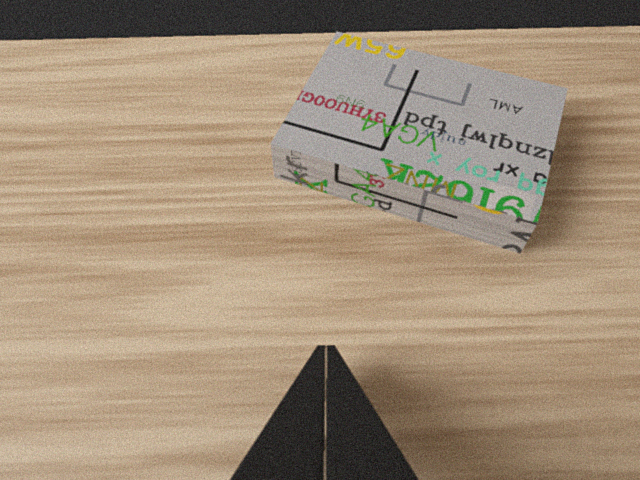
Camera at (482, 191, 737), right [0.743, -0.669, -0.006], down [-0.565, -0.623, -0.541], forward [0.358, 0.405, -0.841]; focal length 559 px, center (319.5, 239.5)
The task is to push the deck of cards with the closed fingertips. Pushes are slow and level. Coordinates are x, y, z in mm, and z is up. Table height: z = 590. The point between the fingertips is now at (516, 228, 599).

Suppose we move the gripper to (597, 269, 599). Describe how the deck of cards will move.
It slides along with almost no turn.

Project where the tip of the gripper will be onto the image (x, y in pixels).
(421, 126)

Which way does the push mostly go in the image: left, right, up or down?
up

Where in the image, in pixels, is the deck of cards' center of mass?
(420, 133)

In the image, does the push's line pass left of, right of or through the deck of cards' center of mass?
Through it

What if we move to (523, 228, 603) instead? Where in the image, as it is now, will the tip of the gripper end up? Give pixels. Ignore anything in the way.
(345, 344)

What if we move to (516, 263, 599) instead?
(242, 278)

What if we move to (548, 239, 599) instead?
(381, 265)
